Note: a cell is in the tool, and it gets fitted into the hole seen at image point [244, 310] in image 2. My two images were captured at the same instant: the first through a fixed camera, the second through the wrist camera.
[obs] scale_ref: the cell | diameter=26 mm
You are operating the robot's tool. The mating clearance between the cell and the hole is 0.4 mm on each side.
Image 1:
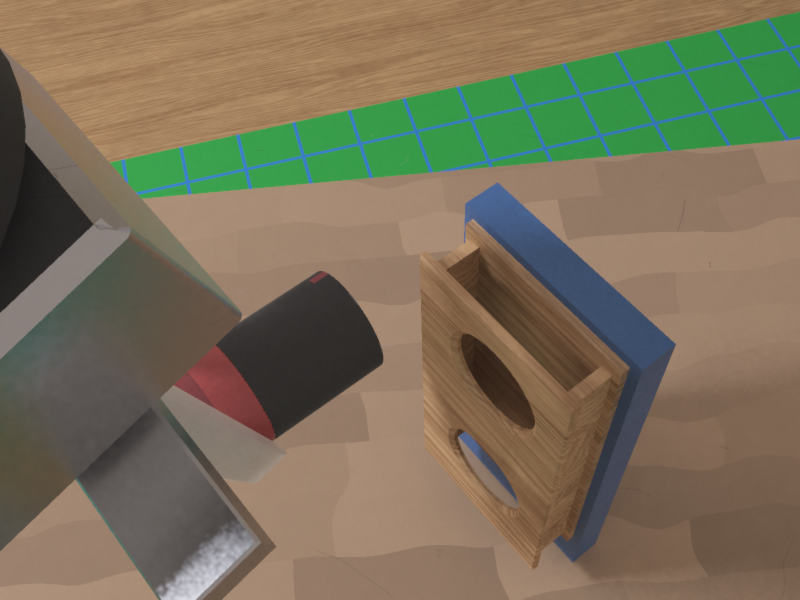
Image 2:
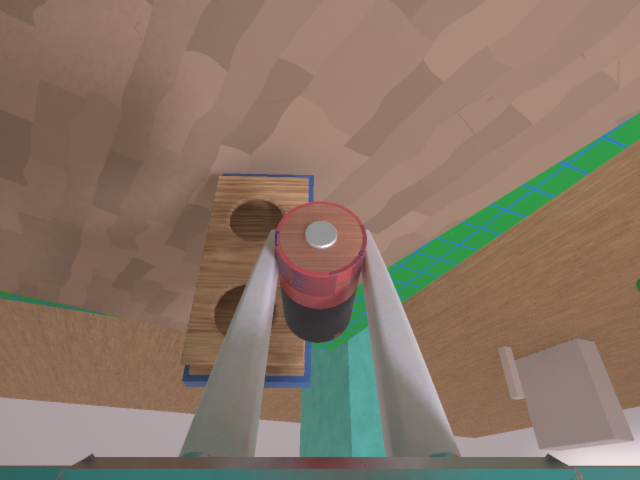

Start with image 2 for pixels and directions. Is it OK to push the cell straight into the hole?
No. Shift the cell 29.0 mm left and 13.1 mm to the far side. Then push it straight in.
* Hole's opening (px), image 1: [491, 385]
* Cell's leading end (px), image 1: [350, 318]
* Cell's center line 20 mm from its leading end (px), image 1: [278, 366]
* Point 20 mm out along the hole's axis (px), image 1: [423, 436]
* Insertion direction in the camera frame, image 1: [0.79, -0.53, 0.31]
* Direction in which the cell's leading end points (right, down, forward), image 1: [0.79, -0.53, 0.31]
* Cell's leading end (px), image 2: [317, 310]
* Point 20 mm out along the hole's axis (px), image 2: [237, 288]
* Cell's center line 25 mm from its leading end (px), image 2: [319, 279]
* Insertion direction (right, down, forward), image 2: [-0.02, 0.57, 0.82]
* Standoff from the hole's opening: 16.4 mm
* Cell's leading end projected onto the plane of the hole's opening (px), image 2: [316, 327]
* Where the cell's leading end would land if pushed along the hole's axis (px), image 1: [406, 280]
